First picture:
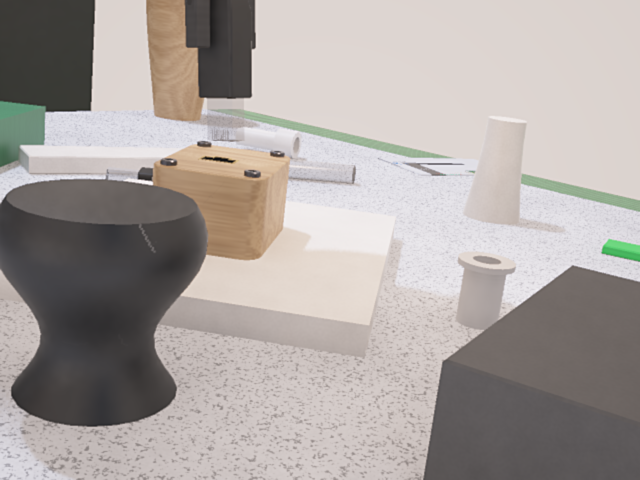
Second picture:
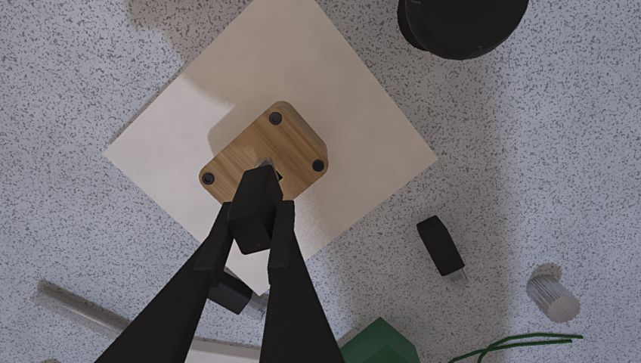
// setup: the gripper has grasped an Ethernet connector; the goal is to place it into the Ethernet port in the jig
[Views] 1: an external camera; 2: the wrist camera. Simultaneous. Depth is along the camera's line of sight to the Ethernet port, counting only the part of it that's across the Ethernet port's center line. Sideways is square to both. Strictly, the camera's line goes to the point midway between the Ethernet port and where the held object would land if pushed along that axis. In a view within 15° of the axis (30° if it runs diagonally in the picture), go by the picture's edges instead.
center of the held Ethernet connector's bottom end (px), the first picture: [226, 140]
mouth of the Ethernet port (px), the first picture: [218, 159]
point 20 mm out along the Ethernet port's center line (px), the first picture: [223, 104]
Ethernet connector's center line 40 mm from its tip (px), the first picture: [224, 25]
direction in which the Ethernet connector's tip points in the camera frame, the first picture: [-0.01, 0.98, 0.19]
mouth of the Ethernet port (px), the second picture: [269, 173]
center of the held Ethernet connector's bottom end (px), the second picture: [267, 168]
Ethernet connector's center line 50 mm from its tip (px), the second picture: [250, 234]
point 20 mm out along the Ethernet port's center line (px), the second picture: [262, 187]
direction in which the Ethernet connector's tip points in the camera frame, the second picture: [-0.04, -0.43, 0.90]
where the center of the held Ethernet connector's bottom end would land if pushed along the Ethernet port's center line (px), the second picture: [270, 164]
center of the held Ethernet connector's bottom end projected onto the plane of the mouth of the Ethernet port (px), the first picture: [224, 162]
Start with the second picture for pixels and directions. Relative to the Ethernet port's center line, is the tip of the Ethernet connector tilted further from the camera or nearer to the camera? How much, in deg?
nearer, 6°
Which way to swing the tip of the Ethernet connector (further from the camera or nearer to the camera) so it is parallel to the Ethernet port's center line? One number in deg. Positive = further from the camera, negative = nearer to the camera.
6
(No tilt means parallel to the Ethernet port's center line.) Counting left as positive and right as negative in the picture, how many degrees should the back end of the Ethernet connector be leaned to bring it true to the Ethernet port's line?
5°
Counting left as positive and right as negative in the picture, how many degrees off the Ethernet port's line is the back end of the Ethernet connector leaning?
-5°
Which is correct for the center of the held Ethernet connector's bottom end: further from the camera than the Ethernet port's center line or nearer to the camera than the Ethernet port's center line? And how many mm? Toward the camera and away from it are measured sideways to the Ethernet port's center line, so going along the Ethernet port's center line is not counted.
nearer, 4.4 mm
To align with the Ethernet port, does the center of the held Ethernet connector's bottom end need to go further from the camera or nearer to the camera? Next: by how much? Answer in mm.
further, 4.4 mm
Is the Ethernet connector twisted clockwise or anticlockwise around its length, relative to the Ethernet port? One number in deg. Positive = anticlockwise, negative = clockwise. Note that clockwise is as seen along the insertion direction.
-25
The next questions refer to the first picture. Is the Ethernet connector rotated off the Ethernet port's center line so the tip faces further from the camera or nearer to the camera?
nearer
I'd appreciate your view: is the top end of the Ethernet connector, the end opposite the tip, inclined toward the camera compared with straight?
No
